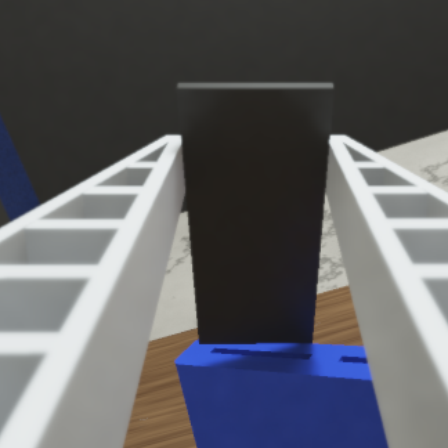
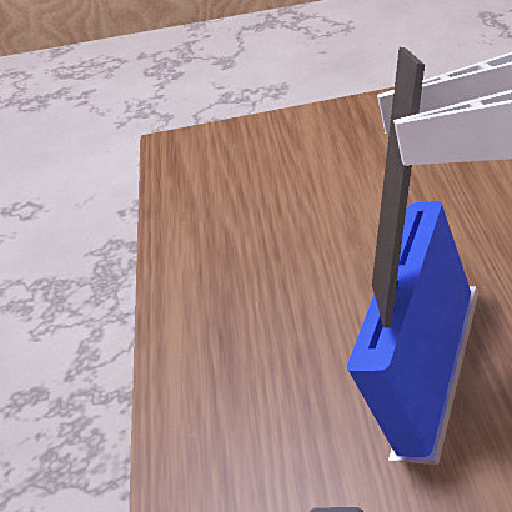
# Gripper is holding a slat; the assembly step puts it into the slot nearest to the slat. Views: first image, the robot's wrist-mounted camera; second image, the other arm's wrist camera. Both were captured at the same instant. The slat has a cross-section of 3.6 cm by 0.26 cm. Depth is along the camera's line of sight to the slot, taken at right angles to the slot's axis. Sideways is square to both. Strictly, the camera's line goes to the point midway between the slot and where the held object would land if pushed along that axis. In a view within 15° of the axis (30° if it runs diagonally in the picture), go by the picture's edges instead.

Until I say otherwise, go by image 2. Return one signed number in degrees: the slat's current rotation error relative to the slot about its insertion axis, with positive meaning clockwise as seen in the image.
-25

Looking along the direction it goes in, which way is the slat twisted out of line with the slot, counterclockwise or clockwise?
It's twisted 25° counterclockwise out of line.

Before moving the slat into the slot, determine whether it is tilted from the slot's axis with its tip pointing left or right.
left

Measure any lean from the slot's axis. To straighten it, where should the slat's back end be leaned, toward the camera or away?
It should be leaned toward the camera.

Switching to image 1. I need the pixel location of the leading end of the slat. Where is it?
[255, 340]

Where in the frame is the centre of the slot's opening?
[258, 353]

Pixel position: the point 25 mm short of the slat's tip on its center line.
[255, 288]

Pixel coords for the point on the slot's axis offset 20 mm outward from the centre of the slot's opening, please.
[245, 295]

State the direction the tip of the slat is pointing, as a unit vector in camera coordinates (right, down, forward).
[0.00, 0.82, 0.58]

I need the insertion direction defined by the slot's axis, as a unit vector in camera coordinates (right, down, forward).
[0.21, 0.97, 0.14]

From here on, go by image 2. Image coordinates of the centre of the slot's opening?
[384, 313]

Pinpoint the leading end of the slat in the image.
[380, 305]

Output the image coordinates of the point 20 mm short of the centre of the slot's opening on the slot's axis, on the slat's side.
[367, 276]

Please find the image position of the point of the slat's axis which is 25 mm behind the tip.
[387, 246]

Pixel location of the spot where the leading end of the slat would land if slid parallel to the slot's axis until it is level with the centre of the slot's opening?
[384, 313]

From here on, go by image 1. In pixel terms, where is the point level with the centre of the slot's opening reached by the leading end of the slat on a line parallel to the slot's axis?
[258, 353]
